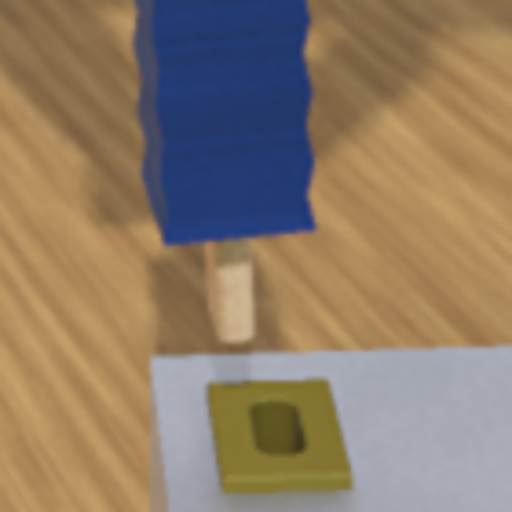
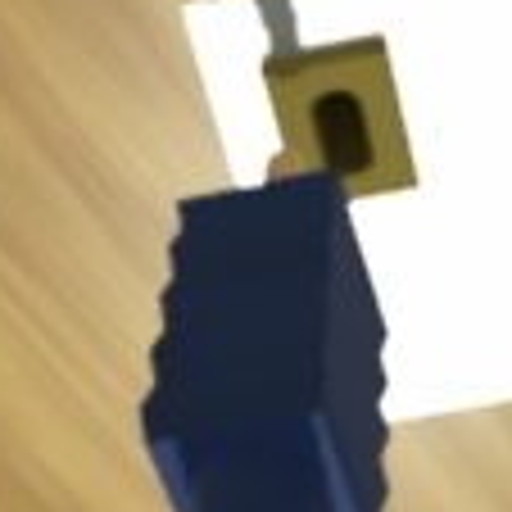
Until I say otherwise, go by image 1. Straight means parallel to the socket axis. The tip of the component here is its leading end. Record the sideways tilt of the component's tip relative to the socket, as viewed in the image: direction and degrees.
Right, 4°
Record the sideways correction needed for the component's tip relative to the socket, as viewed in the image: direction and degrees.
Left, 4°
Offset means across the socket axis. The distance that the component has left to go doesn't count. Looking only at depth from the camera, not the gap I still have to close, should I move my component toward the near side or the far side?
Toward the near side.
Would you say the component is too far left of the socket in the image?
Yes
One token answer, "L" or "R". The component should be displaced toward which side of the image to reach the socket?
R
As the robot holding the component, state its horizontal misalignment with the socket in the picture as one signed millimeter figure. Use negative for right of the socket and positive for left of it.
+4.8 mm
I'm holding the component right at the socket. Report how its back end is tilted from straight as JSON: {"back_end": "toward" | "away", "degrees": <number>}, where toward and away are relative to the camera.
{"back_end": "away", "degrees": 5}
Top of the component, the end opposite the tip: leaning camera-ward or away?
Away
